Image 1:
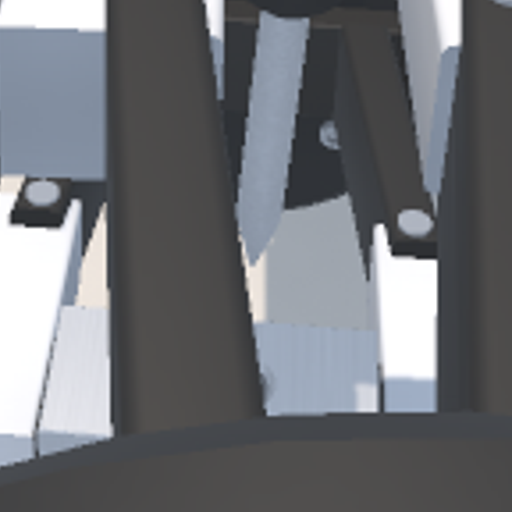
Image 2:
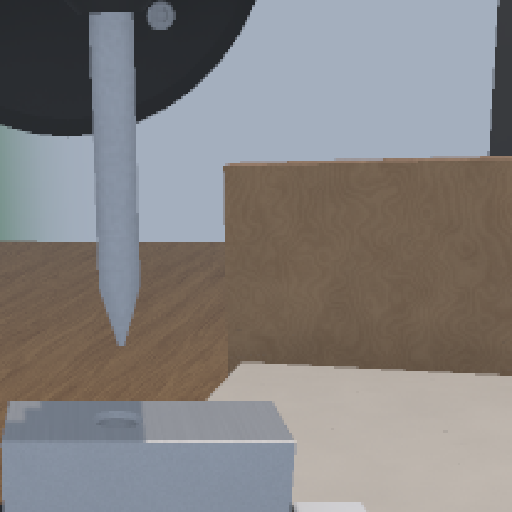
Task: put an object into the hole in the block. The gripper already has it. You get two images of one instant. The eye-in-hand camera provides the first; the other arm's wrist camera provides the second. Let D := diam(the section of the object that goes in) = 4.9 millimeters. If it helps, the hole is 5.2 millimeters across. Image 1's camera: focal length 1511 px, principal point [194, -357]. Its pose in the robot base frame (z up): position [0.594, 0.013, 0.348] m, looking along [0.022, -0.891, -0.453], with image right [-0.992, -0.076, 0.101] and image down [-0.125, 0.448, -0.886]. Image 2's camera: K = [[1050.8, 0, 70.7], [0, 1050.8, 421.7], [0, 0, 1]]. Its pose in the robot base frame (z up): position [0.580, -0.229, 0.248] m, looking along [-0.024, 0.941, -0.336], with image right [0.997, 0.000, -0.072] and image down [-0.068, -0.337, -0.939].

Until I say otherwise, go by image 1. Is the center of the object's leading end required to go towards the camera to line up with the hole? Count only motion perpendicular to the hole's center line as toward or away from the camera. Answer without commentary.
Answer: yes
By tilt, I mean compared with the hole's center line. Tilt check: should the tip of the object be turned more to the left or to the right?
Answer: right
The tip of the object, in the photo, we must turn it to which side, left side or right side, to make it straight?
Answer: right
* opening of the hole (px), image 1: [244, 381]
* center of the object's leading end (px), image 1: [252, 263]
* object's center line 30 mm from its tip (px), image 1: [279, 55]
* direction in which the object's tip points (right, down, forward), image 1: [-0.08, 0.89, 0.46]
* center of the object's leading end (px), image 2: [121, 345]
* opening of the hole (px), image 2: [117, 419]
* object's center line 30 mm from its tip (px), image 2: [112, 86]
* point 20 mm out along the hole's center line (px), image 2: [120, 267]
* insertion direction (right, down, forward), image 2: [0.00, 0.94, 0.34]
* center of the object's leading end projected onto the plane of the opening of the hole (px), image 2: [119, 435]
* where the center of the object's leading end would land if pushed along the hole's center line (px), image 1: [247, 335]
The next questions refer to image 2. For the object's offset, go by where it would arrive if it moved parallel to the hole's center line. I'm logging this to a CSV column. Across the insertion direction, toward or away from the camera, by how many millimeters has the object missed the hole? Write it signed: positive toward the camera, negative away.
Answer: 6
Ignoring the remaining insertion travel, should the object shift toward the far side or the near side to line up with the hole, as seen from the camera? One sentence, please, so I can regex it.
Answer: It should shift toward the far side.
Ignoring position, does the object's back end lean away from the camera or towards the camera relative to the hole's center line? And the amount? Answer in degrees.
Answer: 0°
